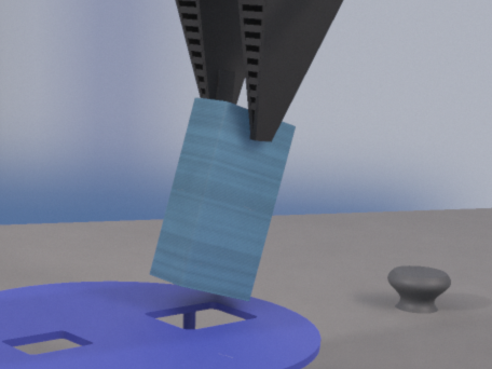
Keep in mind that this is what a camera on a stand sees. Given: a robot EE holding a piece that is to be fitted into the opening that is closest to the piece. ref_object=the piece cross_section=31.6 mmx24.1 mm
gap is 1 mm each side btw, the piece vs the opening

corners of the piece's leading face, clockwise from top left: (147, 273), (217, 289), (251, 301), (180, 286)

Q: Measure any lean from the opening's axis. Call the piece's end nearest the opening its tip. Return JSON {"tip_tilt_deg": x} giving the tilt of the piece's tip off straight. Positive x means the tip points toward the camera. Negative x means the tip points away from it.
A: {"tip_tilt_deg": 10}
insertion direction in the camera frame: [-0.08, 0.95, 0.29]
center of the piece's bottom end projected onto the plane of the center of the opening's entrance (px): (198, 304)
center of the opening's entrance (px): (201, 315)

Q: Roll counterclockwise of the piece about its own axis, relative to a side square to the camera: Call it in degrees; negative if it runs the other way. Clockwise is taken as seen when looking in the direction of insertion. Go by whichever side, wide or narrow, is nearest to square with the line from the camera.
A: 33

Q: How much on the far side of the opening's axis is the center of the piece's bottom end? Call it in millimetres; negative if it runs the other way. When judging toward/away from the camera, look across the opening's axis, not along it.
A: 15.7
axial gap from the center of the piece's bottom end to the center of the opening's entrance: 6.3 mm
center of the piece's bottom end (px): (199, 287)

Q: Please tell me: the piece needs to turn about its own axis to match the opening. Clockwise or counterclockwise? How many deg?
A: counterclockwise, 9°
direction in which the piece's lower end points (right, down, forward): [-0.27, 0.96, 0.08]

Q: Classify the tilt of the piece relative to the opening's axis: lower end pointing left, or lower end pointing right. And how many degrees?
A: left, 12°

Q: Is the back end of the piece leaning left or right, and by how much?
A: Right, 12°

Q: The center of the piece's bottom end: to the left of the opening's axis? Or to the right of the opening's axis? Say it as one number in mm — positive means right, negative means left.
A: -1.1
